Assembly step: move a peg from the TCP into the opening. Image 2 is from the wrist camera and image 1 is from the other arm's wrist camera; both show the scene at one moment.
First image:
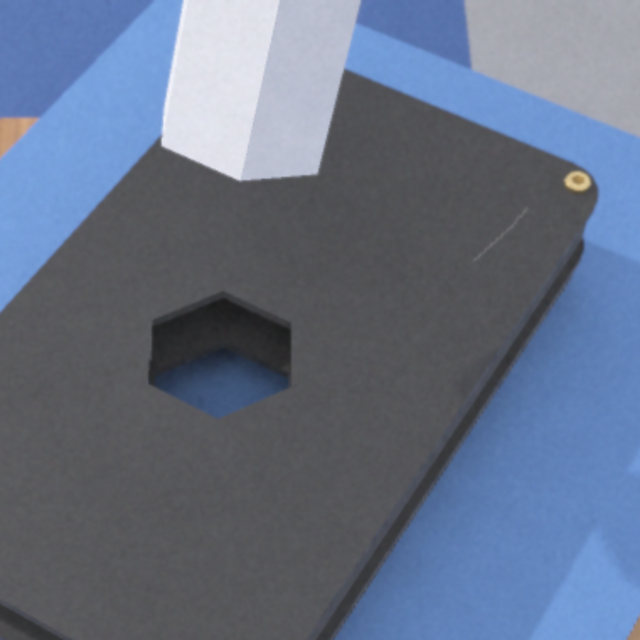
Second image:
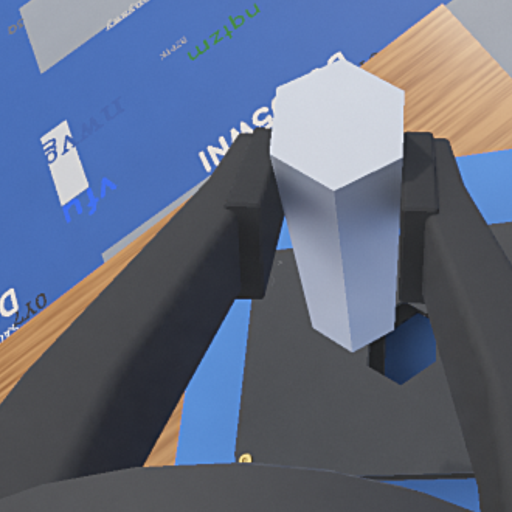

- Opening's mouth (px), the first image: (220, 353)
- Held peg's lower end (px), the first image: (239, 140)
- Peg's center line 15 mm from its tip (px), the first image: (258, 50)
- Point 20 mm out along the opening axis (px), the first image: (219, 281)
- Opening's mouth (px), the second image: (401, 341)
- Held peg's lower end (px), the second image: (354, 305)
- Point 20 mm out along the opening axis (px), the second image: (380, 327)
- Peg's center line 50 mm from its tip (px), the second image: (349, 248)
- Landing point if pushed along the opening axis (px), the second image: (411, 345)
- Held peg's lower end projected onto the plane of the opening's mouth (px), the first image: (238, 342)

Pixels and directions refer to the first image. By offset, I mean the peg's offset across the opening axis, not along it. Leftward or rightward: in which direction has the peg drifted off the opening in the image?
Rightward

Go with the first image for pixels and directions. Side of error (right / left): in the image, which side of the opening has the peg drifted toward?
Right

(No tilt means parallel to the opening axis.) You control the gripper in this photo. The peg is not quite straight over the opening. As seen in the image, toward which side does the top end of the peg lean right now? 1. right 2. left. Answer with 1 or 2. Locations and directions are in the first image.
1

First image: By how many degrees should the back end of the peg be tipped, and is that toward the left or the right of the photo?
11°, toward the left.

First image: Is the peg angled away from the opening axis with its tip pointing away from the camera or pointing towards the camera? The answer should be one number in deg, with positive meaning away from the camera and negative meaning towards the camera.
-19

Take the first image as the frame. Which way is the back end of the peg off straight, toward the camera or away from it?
Away from the camera, by 19°.

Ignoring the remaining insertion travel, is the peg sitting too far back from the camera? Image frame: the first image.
Yes.

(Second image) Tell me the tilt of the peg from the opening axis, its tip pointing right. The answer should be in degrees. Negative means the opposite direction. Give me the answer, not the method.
-22
